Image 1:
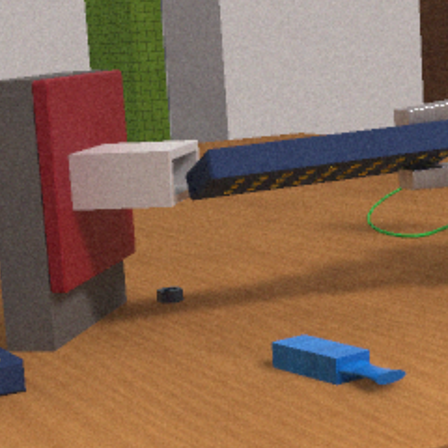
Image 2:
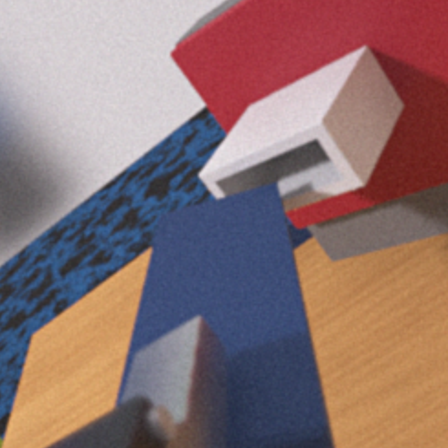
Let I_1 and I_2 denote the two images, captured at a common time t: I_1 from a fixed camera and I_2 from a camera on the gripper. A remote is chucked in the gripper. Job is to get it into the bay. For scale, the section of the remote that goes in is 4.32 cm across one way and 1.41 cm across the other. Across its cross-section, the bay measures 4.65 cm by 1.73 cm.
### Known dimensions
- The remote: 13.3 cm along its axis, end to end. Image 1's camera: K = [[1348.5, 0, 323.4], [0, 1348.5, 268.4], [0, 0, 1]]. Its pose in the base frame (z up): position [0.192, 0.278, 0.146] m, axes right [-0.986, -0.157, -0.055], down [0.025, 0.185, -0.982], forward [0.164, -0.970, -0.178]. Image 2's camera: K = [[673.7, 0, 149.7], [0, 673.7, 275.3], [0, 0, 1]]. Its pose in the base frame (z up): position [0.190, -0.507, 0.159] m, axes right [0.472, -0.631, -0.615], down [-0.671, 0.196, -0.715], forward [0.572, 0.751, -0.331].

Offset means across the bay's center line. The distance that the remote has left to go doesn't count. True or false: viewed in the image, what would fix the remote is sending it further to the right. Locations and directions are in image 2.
True
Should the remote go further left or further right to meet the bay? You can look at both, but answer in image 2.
right
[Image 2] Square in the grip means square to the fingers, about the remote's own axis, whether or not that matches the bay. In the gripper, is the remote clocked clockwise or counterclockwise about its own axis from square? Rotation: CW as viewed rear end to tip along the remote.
Clockwise
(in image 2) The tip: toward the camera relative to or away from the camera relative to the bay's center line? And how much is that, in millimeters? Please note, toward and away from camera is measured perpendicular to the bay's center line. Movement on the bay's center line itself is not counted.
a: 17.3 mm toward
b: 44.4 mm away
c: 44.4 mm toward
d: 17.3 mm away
d
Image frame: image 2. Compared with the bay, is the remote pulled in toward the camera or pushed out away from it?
Pushed out
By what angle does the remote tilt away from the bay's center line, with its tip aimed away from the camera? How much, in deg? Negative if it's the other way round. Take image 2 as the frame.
29
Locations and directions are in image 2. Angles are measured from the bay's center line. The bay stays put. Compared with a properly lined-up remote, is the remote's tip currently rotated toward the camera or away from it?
The tip is rotated 29° away from the camera.
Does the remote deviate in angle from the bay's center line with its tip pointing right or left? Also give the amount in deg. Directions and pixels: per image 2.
Left, 12°
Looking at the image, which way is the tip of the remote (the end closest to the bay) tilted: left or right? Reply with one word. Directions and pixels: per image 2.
left
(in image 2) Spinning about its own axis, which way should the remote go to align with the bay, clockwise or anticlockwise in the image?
It should go anticlockwise.
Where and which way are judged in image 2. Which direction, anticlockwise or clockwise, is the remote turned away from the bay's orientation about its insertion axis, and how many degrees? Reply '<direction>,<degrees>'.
clockwise,19
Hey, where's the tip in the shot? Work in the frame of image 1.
(197, 176)
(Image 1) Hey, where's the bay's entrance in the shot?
(185, 172)
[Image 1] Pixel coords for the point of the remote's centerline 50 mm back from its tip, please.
(295, 163)
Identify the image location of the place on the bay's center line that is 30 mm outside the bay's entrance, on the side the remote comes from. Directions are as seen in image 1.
(245, 169)
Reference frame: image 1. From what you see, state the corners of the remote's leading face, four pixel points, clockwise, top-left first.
(205, 153), (210, 176), (189, 197), (185, 175)
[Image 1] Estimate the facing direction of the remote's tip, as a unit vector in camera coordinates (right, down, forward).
[-0.92, 0.15, -0.35]
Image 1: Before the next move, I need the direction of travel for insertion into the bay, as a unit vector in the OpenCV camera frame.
[-0.99, 0.03, 0.16]
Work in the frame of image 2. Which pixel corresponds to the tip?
(222, 214)
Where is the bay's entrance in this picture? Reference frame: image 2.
(275, 180)
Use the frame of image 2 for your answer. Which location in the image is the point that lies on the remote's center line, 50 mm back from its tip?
(222, 277)
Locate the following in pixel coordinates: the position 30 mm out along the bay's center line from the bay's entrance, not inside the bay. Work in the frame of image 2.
(241, 235)
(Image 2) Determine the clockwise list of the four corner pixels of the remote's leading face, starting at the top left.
(165, 215), (274, 185), (281, 214), (174, 242)
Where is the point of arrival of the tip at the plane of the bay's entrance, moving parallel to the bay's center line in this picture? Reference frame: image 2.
(234, 196)
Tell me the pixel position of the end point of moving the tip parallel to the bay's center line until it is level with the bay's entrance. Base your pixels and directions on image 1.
(175, 176)
